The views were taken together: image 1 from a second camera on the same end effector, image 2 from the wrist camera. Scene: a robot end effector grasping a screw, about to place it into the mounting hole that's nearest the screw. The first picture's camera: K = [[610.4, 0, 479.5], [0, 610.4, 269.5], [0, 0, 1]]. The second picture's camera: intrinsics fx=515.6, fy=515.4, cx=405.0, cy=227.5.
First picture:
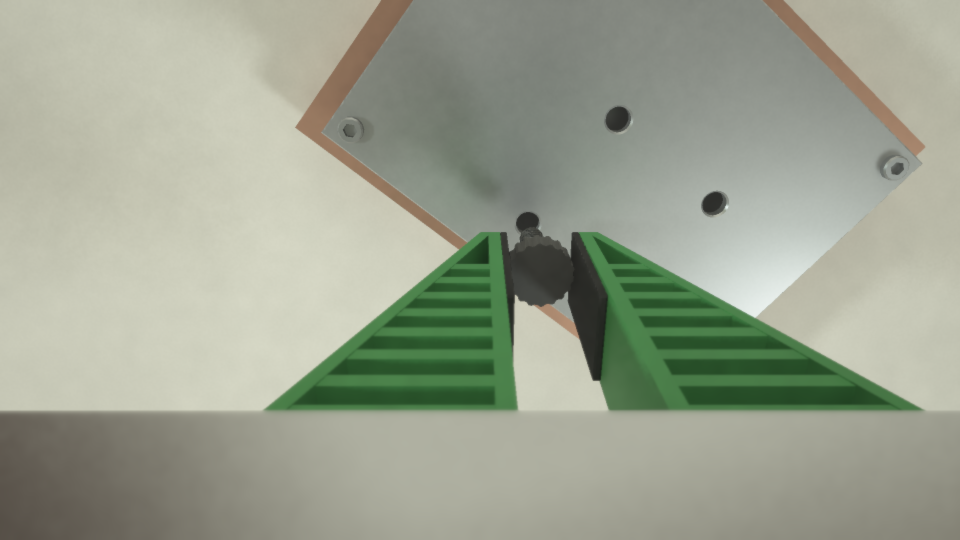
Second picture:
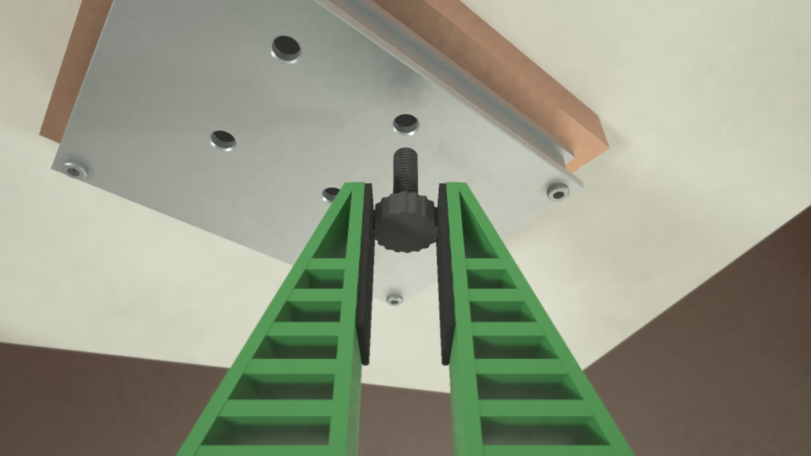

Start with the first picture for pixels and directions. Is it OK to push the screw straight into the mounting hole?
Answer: Yes. It's lined up and straight, so slide it straight in.
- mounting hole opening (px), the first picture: (528, 224)
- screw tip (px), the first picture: (531, 238)
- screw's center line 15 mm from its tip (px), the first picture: (536, 260)
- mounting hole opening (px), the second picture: (405, 125)
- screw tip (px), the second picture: (405, 155)
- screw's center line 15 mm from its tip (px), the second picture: (405, 201)
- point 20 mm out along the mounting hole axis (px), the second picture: (405, 181)
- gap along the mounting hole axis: 11.4 mm
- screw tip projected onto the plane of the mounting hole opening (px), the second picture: (405, 124)
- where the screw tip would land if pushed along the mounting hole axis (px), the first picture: (528, 224)
